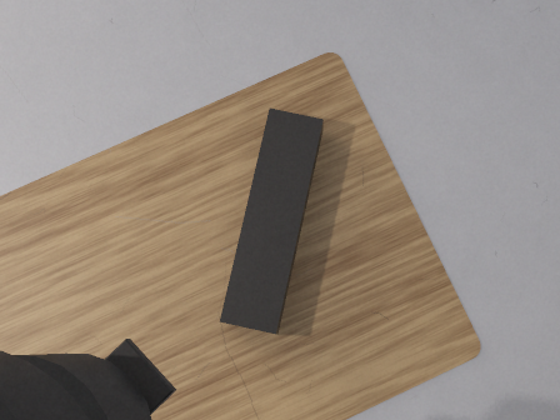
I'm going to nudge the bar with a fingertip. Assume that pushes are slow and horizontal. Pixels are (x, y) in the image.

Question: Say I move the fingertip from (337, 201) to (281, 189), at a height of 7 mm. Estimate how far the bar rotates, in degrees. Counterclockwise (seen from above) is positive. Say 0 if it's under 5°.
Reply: 25

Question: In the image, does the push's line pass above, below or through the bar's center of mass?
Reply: Above it

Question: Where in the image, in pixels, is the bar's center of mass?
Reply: (273, 221)
